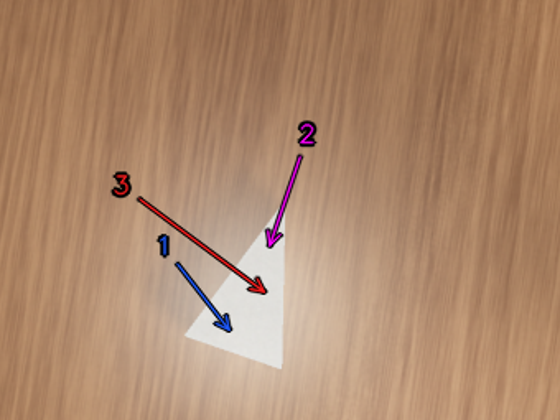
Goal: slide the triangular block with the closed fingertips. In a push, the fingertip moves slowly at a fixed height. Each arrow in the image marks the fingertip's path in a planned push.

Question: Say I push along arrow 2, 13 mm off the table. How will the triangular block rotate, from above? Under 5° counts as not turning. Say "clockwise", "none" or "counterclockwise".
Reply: none
